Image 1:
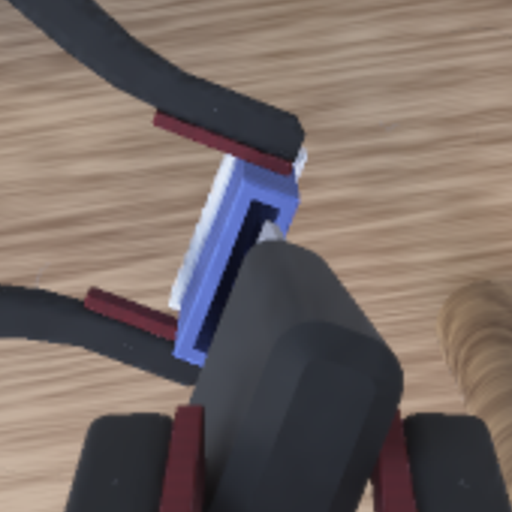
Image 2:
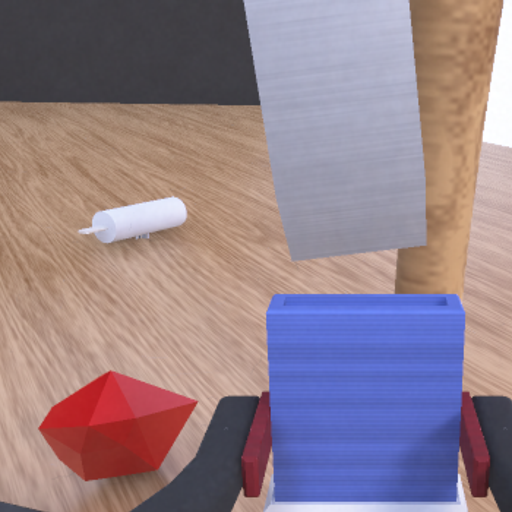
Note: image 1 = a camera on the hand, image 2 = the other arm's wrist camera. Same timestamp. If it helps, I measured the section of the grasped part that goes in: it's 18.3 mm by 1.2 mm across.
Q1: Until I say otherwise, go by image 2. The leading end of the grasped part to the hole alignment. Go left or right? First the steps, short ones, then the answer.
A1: Tip at [358, 252], hole at [365, 301]
Gap along the axis ≈ 6.2 mm
Pushed straight in, it lands at [359, 300]
Its miss has a component of 6.7 px left
Scale that way ≈ 7.79 px/mm
Offset = 6.7 / 7.79 = 0.9 mm
So: right
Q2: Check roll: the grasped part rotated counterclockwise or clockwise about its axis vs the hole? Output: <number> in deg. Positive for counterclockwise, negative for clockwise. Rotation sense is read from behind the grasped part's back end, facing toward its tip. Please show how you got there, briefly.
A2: Across its tip, its midline runs from [293, 260] to [425, 244]
Matched to the hole, that would run from [293, 260] to [425, 244]
So it's rolled about 0°
So: 0
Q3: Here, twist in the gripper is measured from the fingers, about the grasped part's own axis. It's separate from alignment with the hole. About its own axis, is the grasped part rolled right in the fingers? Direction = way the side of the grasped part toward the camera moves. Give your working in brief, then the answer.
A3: Across its tip, its midline runs from [293, 260] to [425, 244]
Square in the fingers, that would run from [295, 266] to [418, 239]
So it's rolled about 21° left
So: no
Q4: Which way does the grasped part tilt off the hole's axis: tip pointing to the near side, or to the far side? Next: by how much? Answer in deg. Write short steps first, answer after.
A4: If it were straight, the grasped part would be seen about 77° from end-on
It's seen about 76° from end-on
Its back end leans 77 - 76 = 1° to the near side, so its tip points to the far side
So: 1° to the far side
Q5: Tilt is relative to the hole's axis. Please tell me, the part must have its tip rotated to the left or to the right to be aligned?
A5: To the left.
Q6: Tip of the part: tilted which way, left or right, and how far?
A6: 7° to the right
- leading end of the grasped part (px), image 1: [242, 287]
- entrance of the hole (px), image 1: [236, 279]
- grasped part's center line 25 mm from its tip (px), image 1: [250, 316]
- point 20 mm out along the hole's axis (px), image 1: [235, 321]
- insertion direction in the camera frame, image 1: [0.00, -0.23, 0.97]
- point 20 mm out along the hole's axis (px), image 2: [365, 140]
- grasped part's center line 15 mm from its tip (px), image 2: [343, 130]
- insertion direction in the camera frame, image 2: [0.00, 0.94, 0.35]
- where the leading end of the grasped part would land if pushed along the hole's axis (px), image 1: [242, 275]
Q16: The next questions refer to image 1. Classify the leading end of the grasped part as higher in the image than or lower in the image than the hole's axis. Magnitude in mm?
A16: 0.6 mm higher
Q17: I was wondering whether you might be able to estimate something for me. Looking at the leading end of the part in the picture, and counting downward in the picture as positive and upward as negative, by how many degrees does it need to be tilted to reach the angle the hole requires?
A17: -7°
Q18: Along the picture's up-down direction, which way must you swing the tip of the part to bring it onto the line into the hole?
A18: Upward
